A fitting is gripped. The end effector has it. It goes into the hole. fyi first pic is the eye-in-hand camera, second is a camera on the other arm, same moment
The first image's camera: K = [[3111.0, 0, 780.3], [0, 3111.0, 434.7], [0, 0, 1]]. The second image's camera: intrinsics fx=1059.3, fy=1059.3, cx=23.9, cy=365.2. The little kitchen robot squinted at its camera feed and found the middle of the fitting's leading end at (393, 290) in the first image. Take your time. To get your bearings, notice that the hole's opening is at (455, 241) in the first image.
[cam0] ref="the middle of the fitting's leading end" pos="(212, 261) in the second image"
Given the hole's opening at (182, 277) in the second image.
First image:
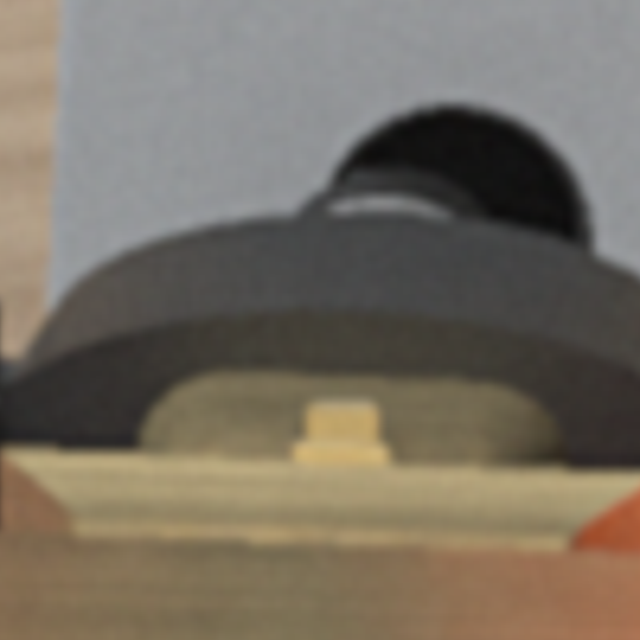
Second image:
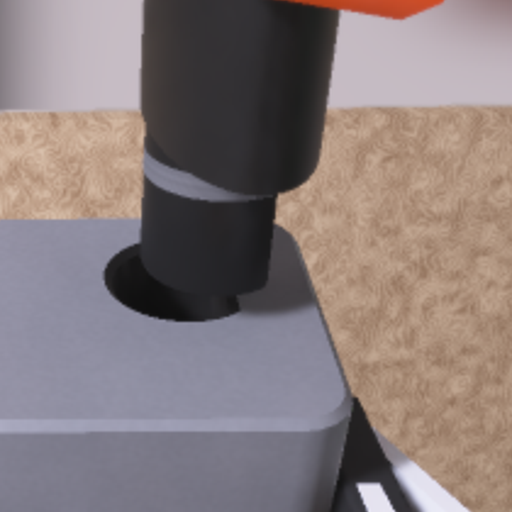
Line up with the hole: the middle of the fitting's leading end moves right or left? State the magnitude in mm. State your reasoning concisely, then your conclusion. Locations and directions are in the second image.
Tip at (212, 261), hole at (182, 277)
Gap along the axis ≈ 3.9 mm
Pushed straight in, it lands at (209, 293)
Its miss has a component of 28.2 px right
Scale that way ≈ 9.69 px/mm
Offset = 28.2 / 9.69 = 2.9 mm
=> Left, 2.9 mm

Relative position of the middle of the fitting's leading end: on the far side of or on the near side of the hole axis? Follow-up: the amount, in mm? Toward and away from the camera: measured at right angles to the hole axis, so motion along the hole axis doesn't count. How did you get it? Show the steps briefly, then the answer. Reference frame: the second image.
The second image: tip at (212, 261), hole at (182, 277)
The first image: tip at (393, 290), hole at (455, 241)
Let g be the gap along the axis, d the offset away from the second image's camera, and s the offset to the right in the second image
s ≈ 2.9 mm
In the second image it looks 1.8 mm out along the axis: 0.85 g + 0.53 d - 0.01 s = 1.8
In the first image it looks -2.4 mm across the axis (right is positive): 0.99 d + 0.11 s = -2.4
Solving: g = 3.9 mm, d = -2.7 mm
=> Near side, 2.7 mm

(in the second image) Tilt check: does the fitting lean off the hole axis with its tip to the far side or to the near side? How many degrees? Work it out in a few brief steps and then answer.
Tip at (212, 261)
20 mm back along its center line: (229, 66)
If it were straight, that would be at (231, 69)
The difference has a component of 3.7 px to the far side
At about 4.18 px/mm, that's 3.7 / 4.18 = 0.9 mm
Its tail end leans asin(0.9 / 20) = 3° that way, so its tip points to the near side
=> Near side, 3°
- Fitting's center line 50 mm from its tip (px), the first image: (341, 537)
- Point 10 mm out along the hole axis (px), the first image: (442, 276)
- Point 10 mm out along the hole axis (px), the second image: (189, 192)
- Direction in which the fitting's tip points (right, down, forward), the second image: [0.03, 0.82, 0.56]
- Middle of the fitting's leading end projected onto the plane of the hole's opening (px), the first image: (399, 276)
